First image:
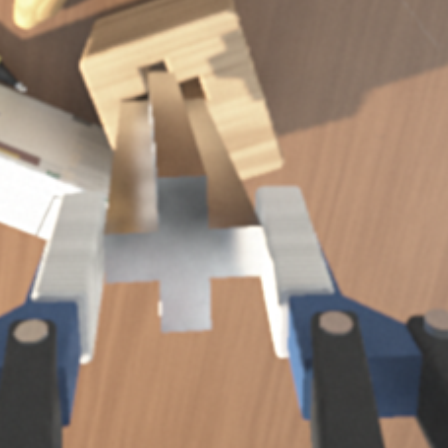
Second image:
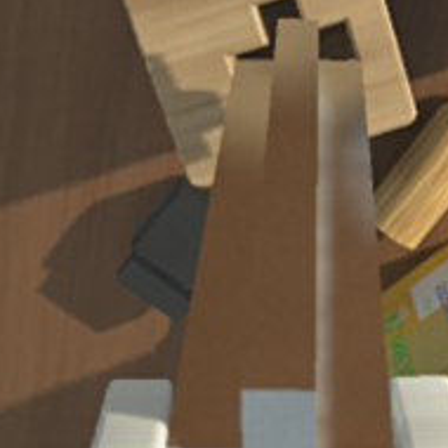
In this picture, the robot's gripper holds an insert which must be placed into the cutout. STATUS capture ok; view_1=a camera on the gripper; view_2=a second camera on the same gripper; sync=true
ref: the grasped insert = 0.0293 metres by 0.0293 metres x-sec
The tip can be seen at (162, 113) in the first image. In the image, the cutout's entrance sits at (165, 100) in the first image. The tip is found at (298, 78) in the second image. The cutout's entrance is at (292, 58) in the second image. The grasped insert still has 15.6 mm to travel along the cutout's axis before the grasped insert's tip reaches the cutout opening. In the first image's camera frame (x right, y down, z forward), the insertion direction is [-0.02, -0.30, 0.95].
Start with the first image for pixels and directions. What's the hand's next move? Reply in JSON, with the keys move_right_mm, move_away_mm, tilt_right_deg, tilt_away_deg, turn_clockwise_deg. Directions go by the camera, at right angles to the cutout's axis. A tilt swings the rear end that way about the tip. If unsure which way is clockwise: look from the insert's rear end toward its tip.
{"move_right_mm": 0.9, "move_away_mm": 1.5, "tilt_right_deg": -2, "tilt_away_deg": 11, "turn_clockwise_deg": -17}
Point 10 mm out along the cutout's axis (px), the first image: (165, 111)
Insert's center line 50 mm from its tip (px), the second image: (293, 185)
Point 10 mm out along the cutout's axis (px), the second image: (294, 66)
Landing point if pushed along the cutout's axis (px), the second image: (296, 64)
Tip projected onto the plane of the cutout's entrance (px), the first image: (163, 96)
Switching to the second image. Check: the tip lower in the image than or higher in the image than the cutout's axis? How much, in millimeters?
Lower, 1.6 mm
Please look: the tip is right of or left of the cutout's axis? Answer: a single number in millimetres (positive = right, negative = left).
0.9
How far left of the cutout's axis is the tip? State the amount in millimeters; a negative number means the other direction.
-0.9
